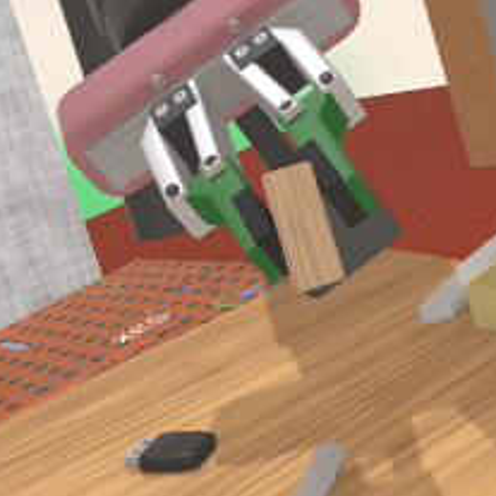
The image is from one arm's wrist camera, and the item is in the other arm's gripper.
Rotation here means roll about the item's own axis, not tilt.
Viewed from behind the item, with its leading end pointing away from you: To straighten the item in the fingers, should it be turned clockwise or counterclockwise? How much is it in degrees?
clockwise, 19.2°
